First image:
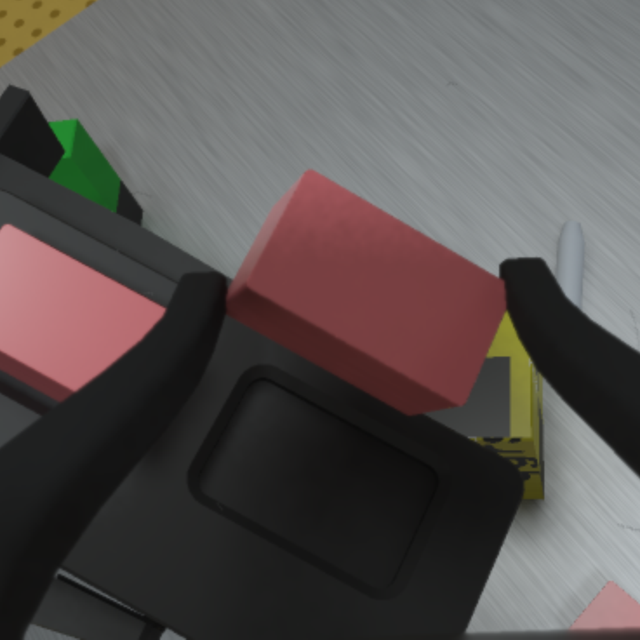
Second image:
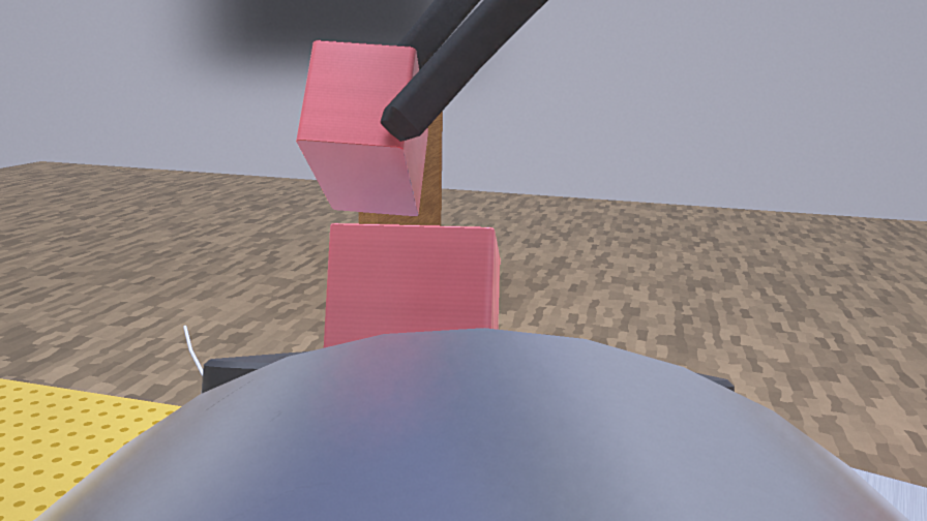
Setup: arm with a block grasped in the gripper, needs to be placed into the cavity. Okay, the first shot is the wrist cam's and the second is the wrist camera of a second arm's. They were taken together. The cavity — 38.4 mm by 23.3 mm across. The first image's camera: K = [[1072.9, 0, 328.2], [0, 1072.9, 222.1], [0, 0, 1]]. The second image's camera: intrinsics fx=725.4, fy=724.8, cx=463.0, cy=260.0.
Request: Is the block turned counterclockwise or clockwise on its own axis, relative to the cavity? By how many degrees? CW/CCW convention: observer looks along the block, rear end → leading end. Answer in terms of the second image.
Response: counterclockwise, 2°
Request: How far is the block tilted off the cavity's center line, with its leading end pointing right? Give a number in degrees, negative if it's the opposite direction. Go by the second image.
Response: -4
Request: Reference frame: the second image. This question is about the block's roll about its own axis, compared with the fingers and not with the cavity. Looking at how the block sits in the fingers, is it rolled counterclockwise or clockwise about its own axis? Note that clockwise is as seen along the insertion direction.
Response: clockwise
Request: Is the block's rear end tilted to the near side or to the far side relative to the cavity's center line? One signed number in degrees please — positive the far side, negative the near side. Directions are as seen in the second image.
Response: 11
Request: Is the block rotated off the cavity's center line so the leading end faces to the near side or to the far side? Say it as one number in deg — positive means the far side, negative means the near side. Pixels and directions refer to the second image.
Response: -11
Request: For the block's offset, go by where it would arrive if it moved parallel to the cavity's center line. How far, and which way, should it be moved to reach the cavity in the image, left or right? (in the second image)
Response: 19.6 mm right
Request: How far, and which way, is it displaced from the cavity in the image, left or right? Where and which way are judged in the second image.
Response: 19.6 mm left
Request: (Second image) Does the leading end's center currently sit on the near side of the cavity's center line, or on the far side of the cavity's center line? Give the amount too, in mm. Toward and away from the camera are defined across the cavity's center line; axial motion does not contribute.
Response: near side, 7.2 mm
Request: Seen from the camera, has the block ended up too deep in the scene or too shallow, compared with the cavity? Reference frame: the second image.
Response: Too shallow
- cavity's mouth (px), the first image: [321, 478]
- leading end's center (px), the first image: [343, 309]
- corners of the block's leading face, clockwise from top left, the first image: [274, 202], [461, 309], [412, 417], [217, 309]
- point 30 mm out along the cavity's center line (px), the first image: [344, 448]
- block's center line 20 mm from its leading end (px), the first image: [385, 286]
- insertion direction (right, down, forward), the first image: [-0.12, 0.37, 0.92]
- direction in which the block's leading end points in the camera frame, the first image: [-0.27, 0.23, 0.93]
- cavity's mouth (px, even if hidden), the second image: [454, 350]
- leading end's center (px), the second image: [363, 182]
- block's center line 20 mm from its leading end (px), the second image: [376, 92]
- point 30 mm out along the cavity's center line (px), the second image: [459, 205]
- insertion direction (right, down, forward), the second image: [-0.04, 0.99, -0.10]
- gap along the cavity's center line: 32.3 mm
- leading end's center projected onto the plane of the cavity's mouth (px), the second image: [355, 347]
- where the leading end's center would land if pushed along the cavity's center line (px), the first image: [319, 361]
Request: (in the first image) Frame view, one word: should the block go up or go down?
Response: down
